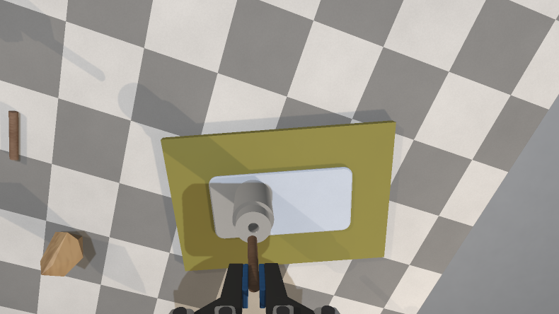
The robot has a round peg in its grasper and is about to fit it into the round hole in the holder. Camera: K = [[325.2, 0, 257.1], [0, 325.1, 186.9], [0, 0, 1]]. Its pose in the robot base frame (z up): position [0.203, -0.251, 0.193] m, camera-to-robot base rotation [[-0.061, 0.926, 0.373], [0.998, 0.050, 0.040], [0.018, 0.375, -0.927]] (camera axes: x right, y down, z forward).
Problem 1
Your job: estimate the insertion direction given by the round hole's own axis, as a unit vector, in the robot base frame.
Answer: [0.00, 0.00, -1.00]
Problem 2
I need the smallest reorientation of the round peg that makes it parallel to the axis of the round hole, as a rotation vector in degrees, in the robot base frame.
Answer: [2, -12, 0]
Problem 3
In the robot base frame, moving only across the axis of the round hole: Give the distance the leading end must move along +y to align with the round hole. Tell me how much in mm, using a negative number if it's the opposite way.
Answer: +1
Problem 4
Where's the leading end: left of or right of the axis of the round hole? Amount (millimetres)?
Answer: 1 mm left
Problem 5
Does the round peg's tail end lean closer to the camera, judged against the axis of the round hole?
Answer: no
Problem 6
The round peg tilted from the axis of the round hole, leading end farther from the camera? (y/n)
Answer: no
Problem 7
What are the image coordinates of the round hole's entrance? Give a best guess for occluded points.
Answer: (253, 227)
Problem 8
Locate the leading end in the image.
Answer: (252, 239)
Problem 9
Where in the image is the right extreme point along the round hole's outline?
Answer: (258, 227)
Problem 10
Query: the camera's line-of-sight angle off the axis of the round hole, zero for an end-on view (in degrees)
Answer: 29
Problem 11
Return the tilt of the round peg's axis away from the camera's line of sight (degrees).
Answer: 43
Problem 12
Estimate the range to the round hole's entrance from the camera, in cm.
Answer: 16.6 cm
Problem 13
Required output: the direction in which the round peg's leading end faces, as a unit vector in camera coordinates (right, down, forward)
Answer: [-0.04, -0.56, 0.83]
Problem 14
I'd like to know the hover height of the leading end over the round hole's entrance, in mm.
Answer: 11
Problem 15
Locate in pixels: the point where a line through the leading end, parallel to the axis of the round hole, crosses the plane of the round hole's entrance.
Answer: (252, 228)
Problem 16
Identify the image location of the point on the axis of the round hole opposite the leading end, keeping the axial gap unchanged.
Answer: (253, 238)
